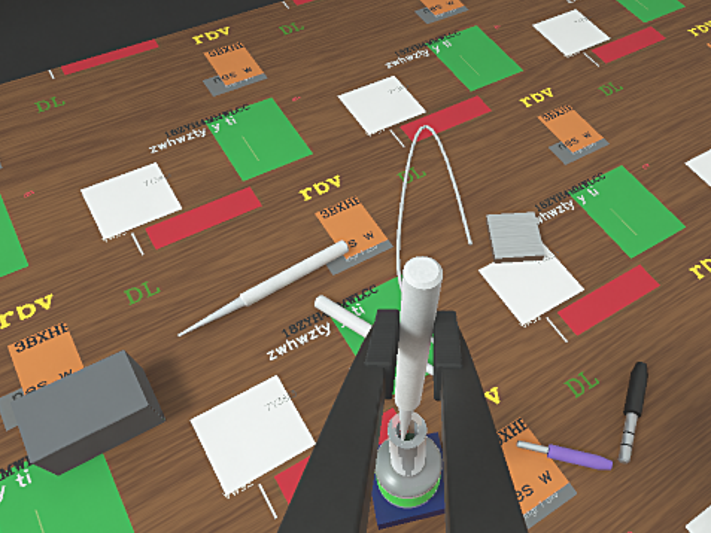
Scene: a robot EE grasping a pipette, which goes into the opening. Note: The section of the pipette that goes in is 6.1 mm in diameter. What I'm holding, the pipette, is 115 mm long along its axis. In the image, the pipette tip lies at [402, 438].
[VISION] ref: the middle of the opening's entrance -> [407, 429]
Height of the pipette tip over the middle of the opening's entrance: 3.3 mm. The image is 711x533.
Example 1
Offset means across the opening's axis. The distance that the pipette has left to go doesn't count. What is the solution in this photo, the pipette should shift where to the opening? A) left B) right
B
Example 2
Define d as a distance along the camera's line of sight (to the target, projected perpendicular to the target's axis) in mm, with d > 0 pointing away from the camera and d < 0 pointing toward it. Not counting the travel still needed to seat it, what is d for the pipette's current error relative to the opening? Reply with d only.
-5
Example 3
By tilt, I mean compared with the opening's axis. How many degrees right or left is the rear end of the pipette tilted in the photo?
3.2° right.
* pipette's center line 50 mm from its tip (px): [408, 389]
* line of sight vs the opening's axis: 19.1°
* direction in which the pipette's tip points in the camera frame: [-0.12, 0.47, 0.87]
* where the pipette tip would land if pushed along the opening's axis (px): [402, 441]
